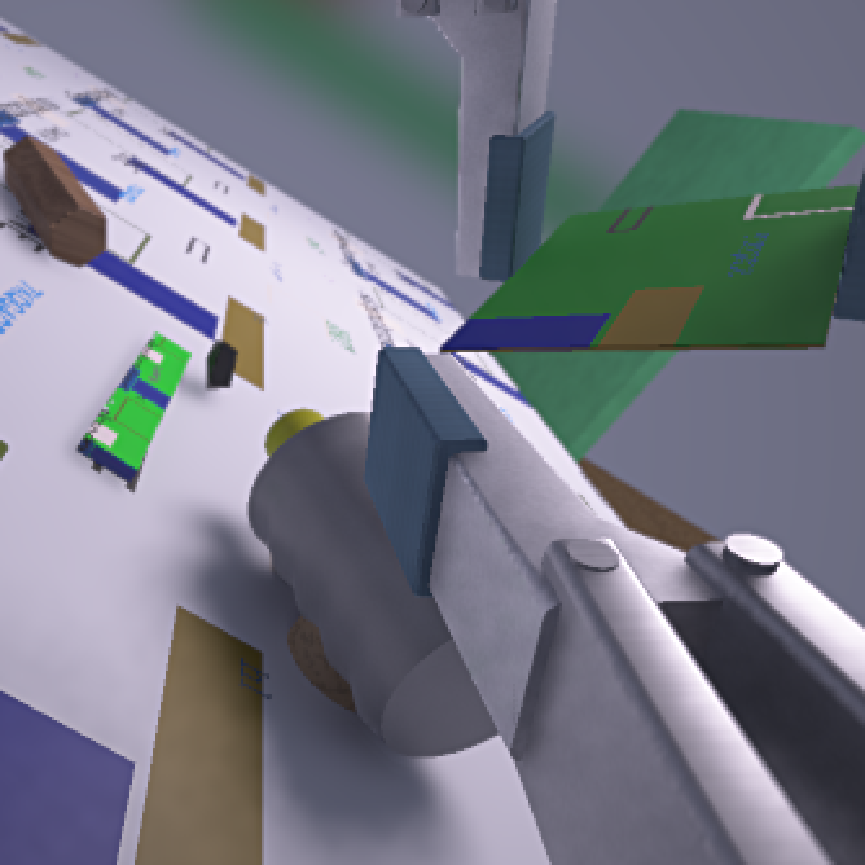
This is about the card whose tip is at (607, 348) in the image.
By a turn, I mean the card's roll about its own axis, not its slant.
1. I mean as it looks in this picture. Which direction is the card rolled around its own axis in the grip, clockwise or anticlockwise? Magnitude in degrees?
11.2° anticlockwise
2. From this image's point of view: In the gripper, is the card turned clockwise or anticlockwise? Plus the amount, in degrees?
11.2° anticlockwise
